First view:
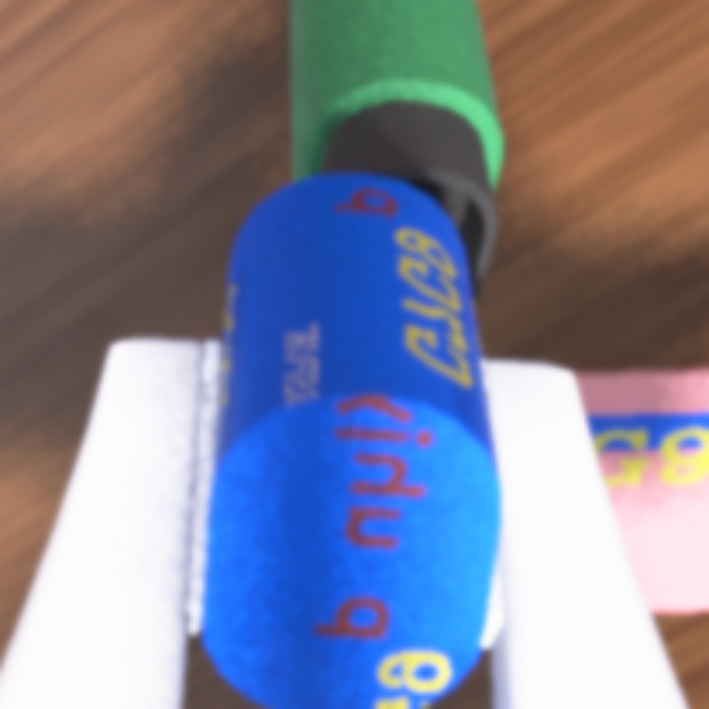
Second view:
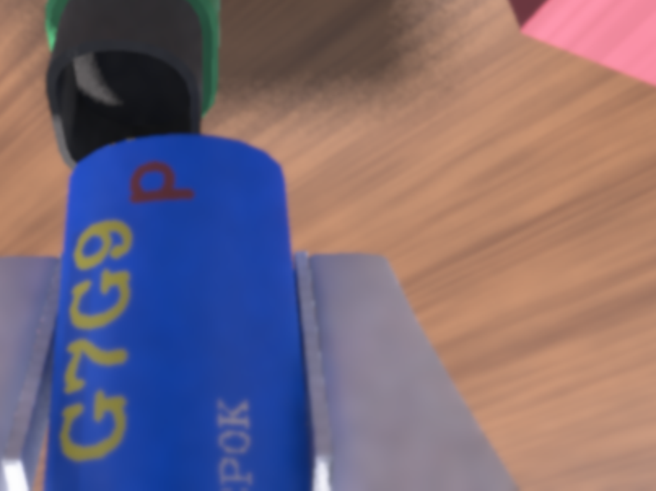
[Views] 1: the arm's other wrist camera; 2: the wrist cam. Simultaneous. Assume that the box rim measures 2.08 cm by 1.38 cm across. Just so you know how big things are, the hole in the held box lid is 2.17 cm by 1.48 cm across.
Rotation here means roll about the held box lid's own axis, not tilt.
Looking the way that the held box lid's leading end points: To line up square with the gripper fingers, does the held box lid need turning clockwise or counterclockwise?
Clockwise
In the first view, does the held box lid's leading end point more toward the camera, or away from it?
Away
